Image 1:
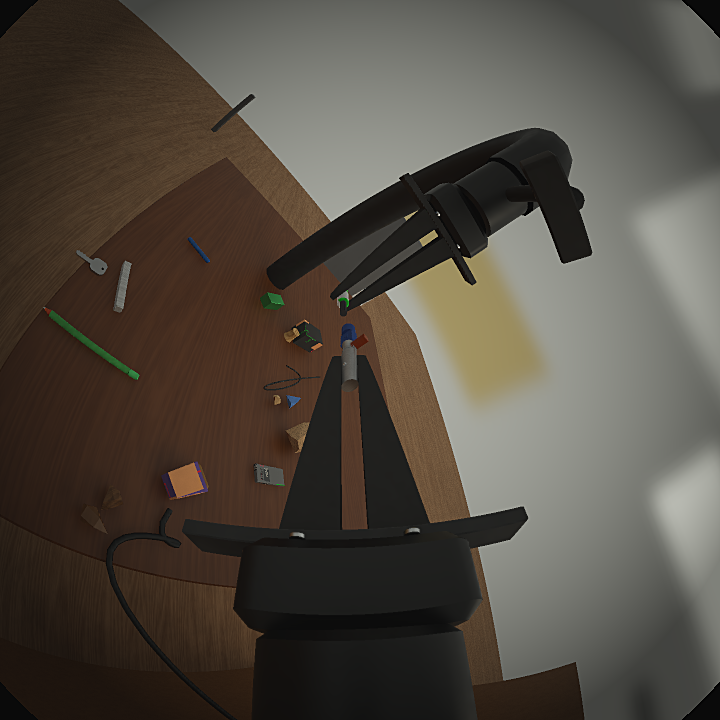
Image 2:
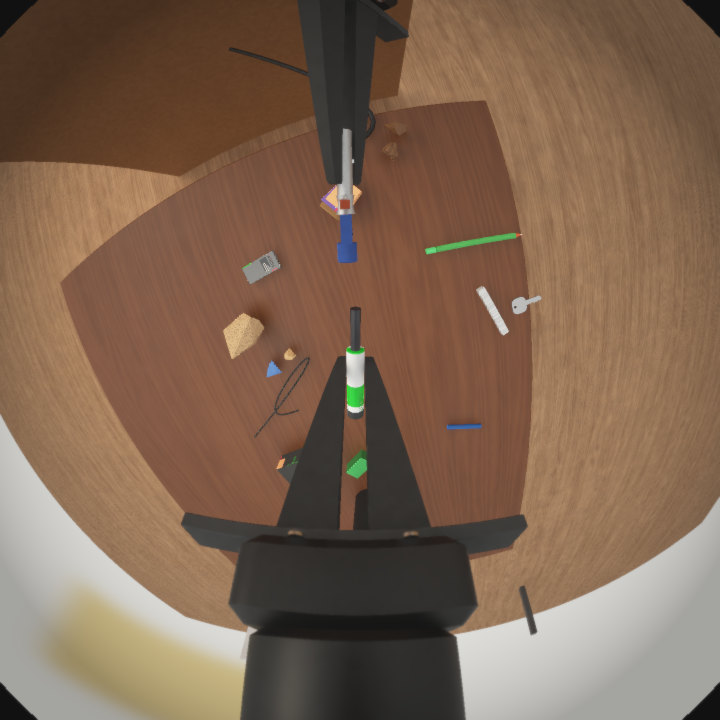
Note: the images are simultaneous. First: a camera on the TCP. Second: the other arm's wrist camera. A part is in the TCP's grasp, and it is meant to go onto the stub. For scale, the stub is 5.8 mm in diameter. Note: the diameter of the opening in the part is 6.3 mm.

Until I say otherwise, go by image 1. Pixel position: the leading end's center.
[348, 329]
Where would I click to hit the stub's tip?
[343, 313]
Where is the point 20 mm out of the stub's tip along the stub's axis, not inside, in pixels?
[343, 322]
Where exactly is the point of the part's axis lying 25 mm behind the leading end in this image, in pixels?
[348, 346]
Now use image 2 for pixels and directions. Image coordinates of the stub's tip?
[355, 308]
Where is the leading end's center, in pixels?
[347, 261]
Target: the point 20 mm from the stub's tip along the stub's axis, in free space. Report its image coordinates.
[355, 272]
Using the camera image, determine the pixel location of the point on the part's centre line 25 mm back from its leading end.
[345, 212]
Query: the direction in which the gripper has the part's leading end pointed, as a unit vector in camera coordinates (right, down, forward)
[0.03, 0.88, 0.48]
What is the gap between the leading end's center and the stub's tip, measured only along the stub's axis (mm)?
26.4
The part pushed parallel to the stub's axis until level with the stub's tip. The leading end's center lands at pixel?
[348, 309]
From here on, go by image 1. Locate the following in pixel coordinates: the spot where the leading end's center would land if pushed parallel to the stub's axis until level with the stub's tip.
[347, 316]
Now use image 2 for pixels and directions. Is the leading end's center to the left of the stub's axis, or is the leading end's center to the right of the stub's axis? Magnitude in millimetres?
4.0 mm left
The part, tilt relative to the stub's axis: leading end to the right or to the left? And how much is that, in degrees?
2° right
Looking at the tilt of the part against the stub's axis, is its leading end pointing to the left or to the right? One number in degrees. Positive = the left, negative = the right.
-2
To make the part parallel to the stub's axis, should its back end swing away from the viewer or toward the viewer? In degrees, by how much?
3° toward
